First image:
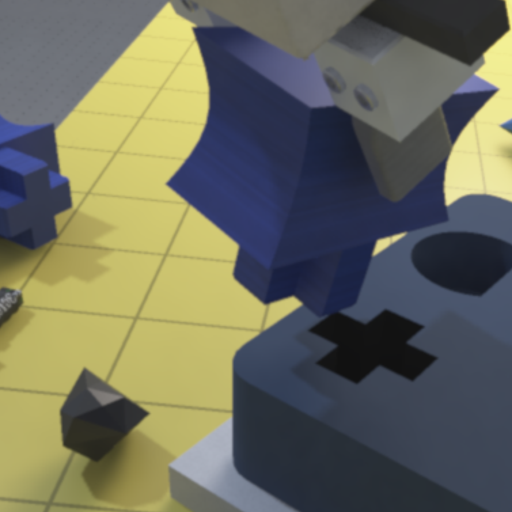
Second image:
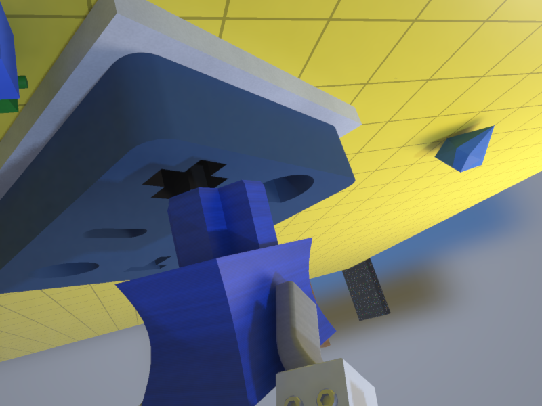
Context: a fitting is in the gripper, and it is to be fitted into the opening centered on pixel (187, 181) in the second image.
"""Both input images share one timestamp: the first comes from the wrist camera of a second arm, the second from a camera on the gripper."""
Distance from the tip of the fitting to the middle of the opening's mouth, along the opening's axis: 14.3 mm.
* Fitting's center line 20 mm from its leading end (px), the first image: (315, 205)
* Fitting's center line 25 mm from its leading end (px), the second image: (231, 271)

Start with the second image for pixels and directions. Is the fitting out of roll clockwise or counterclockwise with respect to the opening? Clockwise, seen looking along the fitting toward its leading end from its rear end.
Clockwise

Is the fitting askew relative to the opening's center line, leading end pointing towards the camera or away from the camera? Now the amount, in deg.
11° towards

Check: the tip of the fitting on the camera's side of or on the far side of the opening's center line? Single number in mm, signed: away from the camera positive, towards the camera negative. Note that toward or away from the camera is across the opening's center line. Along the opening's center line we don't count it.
-18.9
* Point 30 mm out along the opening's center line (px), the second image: (206, 258)
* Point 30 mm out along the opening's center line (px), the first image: (385, 236)
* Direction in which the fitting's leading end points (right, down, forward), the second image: [-0.24, -0.96, 0.13]
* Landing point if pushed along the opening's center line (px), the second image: (203, 154)

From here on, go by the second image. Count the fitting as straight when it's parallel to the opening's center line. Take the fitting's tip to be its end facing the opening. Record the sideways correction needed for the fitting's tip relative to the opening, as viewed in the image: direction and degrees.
Left, 2°
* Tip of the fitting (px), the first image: (295, 279)

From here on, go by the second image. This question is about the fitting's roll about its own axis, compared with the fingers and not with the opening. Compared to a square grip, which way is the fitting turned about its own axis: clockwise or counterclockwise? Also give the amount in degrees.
5° counterclockwise
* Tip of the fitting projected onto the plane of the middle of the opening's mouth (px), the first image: (292, 328)
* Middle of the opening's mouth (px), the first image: (372, 344)
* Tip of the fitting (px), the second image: (214, 193)
